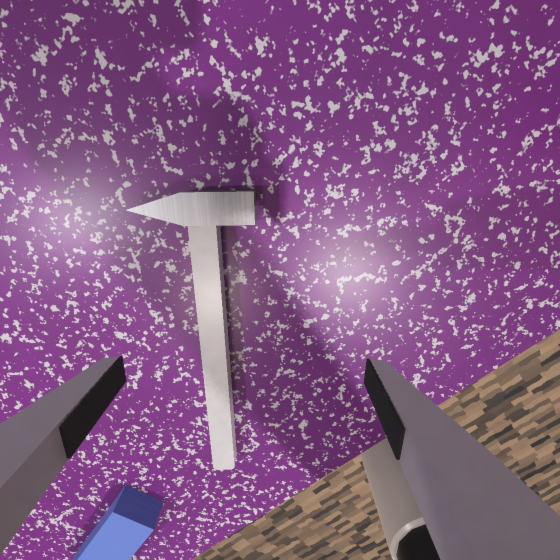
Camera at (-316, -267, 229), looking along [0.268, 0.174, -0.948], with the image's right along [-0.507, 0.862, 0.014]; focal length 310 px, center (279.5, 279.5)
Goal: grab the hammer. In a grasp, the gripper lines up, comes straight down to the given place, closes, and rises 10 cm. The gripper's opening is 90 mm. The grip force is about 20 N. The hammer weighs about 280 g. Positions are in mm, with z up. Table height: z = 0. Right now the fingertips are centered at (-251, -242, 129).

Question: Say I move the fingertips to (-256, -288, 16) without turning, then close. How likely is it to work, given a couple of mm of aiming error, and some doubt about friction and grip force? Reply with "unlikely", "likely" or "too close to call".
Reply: too close to call

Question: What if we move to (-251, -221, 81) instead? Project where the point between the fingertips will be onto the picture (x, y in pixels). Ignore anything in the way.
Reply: (288, 333)

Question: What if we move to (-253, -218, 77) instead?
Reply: (294, 327)
